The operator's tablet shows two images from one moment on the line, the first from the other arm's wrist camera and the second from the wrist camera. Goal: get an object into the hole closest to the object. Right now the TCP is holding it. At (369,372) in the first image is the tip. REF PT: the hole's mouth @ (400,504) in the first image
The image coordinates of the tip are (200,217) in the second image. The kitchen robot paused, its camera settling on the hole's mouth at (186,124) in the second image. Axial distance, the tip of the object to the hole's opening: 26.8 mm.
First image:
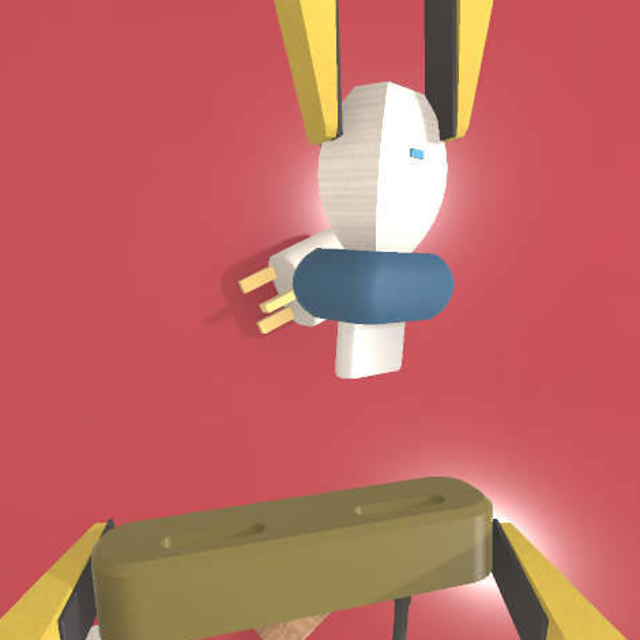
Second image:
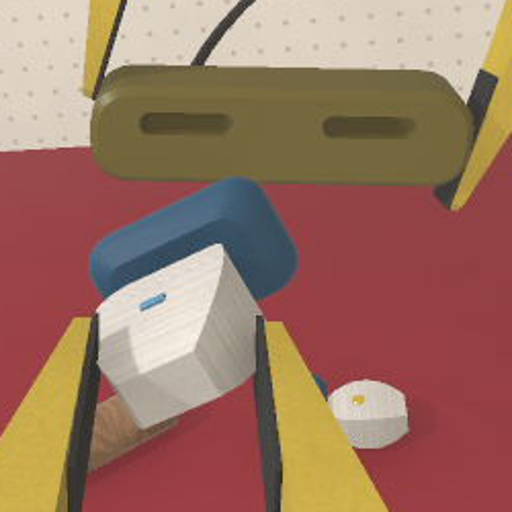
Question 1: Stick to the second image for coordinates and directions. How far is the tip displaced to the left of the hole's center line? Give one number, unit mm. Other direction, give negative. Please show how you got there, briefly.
Tip at (200,217), hole at (186,124)
Gap along the axis ≈ 26.8 mm
Pushed straight in, it lands at (199,159)
Its miss has a component of 12.7 px to the right
Scale that way ≈ 4.71 px/mm
Offset = 12.7 / 4.71 = 2.7 mm
=> -2.7
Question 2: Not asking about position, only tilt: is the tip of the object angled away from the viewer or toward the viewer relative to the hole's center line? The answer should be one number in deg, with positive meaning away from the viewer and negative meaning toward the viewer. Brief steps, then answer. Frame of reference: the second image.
Tip at (200,217)
50 mm back along its center line: (172,368)
If it were straight, that would be at (205,382)
The difference has a component of 13.0 px toward the viewer
At about 6.06 px/mm, that's 13.0 / 6.06 = 2.1 mm
Its back end leans asin(2.1 / 50) = 2° that way, so its tip points away from the viewer
=> 2
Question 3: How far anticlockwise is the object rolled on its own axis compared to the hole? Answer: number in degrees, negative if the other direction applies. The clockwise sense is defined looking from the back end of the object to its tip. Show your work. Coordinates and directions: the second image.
Across its tip, its midline runs from (158,237) to (243,196)
Matched to the hole, that would run from (152,214) to (249,219)
So it's rolled about 31° anticlockwise
=> 31
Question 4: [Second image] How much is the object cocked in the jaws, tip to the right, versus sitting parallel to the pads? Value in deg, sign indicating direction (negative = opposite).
5
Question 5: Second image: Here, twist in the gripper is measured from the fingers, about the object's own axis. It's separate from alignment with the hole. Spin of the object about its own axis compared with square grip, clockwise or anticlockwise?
Anticlockwise
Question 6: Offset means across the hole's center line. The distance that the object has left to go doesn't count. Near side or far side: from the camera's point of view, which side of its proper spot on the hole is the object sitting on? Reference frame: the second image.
Far side
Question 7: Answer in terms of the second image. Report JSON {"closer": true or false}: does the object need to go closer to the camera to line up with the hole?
{"closer": true}
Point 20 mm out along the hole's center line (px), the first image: (398,410)
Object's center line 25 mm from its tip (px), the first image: (378,250)
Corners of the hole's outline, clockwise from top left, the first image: (351,507), (438,493), (449,501), (360,516)
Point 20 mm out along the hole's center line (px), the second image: (186,163)
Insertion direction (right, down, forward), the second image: [0.00, -0.34, 0.94]
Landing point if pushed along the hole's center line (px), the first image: (372,493)
